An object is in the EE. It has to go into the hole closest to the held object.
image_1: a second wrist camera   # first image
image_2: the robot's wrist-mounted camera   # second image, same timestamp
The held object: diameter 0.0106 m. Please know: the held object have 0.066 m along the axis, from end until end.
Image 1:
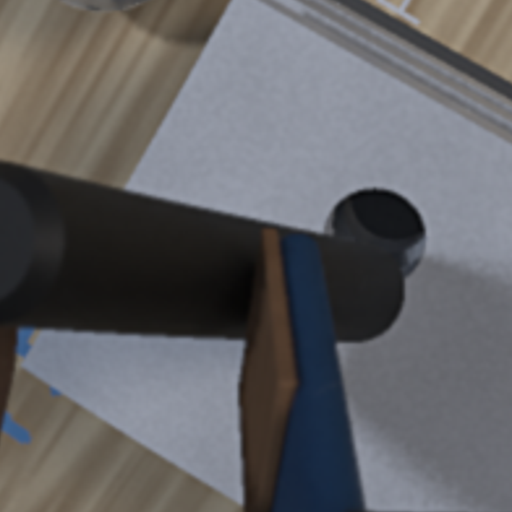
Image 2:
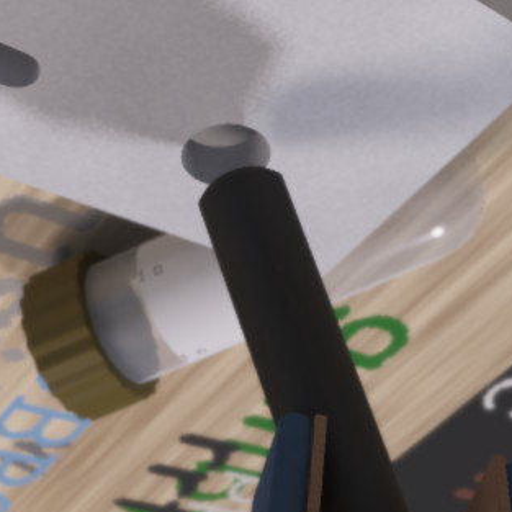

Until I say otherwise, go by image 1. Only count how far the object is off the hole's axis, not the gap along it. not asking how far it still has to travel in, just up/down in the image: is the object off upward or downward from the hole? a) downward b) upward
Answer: a
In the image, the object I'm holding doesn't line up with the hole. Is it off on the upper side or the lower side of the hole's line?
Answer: lower
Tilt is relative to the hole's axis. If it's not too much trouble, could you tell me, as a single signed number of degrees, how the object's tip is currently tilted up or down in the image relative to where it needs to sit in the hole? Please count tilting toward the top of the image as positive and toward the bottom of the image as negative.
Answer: -16°
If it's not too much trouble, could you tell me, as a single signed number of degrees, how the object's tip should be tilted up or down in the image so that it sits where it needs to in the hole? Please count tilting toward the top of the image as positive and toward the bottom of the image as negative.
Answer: +16°
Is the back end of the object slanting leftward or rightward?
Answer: It slants leftward.
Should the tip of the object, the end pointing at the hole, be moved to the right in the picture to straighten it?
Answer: No
